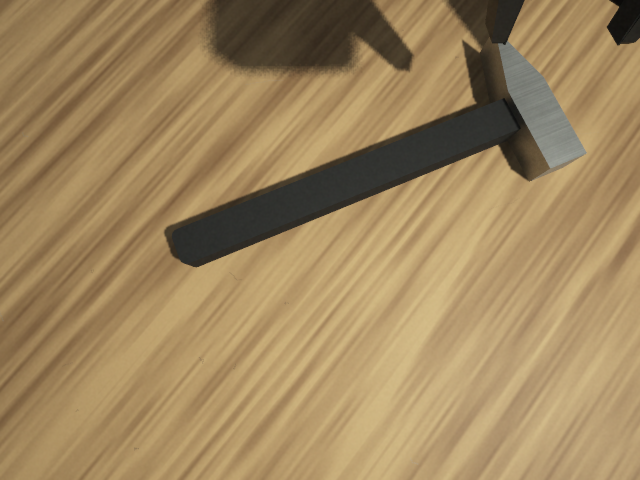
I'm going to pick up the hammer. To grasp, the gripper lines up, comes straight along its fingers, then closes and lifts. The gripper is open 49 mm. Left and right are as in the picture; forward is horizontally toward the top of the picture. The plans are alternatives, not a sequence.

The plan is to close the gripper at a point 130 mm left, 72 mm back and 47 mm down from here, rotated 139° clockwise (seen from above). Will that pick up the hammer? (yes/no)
no

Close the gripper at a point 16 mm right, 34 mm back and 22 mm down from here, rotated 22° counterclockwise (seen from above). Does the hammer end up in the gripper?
No

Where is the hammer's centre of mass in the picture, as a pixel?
(504, 124)

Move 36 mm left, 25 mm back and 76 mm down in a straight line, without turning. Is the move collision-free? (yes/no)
no

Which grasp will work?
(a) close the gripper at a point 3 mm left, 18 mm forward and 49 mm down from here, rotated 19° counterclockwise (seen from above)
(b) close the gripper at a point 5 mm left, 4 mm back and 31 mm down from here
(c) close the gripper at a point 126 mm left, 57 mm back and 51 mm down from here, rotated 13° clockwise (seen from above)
(a)

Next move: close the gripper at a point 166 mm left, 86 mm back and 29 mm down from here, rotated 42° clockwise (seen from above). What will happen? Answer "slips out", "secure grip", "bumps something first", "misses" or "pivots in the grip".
misses

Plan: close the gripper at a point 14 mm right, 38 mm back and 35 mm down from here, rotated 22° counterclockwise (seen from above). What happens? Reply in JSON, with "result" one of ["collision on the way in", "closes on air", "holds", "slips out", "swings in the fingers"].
{"result": "holds"}

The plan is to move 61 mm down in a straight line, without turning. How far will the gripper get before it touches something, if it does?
About 52 mm
